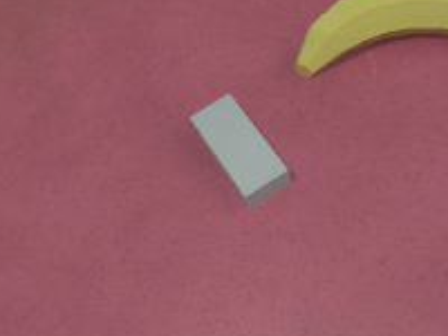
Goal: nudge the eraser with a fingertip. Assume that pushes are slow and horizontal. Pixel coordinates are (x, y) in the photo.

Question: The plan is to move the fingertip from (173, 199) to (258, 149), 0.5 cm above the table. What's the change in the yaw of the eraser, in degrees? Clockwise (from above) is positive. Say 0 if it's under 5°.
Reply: -43
